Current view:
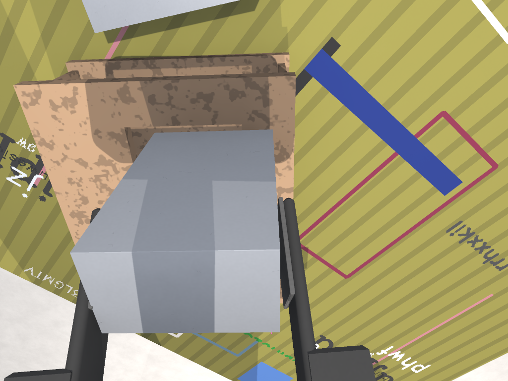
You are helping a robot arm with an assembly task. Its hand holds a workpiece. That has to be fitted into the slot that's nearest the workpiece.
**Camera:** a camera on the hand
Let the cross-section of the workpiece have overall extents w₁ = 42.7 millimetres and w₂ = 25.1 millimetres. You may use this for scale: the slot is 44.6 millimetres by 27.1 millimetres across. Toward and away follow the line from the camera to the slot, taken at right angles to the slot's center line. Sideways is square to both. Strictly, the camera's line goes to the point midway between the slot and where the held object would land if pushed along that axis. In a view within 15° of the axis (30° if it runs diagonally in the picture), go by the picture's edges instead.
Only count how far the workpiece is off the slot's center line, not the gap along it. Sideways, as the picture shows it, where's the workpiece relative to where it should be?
Too far right
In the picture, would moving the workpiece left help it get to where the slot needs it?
Yes
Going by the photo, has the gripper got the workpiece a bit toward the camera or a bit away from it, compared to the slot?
A bit toward the camera, 6.1 mm.
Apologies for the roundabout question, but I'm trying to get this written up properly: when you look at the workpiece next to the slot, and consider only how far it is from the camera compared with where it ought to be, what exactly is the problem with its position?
It's too close to the camera
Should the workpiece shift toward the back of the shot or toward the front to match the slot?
Toward the back
